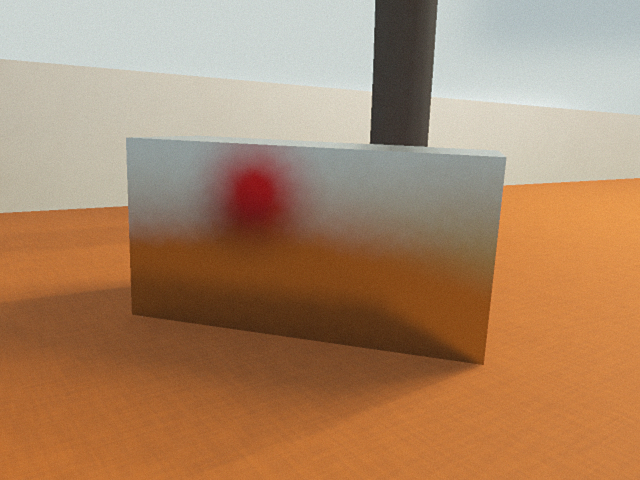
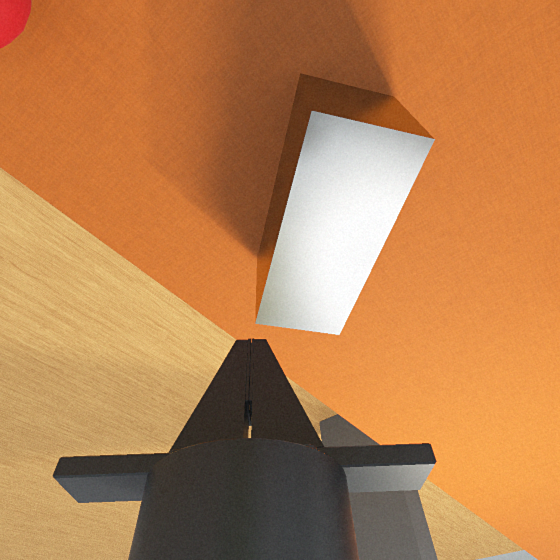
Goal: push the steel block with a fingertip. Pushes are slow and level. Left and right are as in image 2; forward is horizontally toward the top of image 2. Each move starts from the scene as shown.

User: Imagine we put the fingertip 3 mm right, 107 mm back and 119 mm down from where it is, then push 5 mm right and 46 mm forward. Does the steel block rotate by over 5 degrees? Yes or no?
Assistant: Yes

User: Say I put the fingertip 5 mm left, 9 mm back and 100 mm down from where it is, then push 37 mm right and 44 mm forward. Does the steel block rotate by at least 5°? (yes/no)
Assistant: yes

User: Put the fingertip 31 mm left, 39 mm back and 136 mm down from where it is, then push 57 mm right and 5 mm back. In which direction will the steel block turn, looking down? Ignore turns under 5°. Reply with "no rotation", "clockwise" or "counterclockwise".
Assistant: counterclockwise

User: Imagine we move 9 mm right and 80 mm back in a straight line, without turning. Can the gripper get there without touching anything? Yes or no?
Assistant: Yes
